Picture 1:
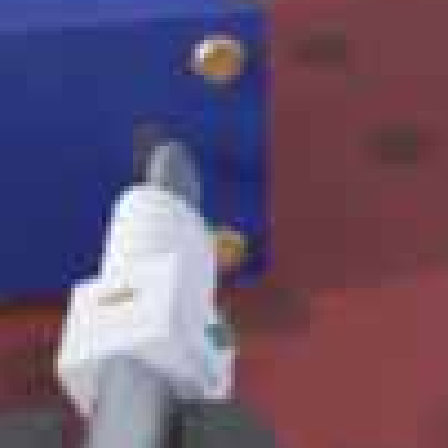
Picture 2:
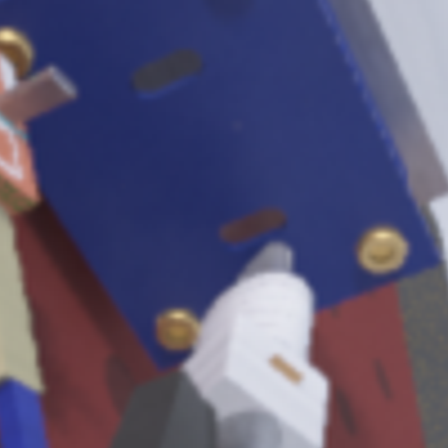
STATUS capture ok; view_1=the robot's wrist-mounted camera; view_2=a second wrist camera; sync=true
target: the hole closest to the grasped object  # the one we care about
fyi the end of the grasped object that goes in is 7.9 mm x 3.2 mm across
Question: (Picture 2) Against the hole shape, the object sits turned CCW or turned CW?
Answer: CCW

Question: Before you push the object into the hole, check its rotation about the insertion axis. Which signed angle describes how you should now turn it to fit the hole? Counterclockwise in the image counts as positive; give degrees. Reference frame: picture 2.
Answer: -24.2°

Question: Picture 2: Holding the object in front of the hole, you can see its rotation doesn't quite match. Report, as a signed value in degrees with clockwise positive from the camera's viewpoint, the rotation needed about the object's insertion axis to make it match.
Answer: +24.2 degrees

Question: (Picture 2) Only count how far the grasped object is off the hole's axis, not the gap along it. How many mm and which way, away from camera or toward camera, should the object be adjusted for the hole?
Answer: 3 mm toward the camera.

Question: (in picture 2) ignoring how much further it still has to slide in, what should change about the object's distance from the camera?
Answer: make it closer

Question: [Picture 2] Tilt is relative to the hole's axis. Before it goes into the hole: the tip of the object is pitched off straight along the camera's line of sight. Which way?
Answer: Away from the lens

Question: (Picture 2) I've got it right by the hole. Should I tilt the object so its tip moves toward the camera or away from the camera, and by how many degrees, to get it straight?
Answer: Tip toward the camera, 8.8°

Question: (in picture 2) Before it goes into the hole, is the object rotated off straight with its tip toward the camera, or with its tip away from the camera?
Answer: It's rotated with its tip away from the camera.

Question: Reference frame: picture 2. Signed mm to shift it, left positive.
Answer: 2 mm

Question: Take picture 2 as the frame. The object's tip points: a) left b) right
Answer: b

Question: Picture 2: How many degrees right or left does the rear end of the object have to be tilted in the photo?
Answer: 4.1° right.

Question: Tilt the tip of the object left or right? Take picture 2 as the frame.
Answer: Left
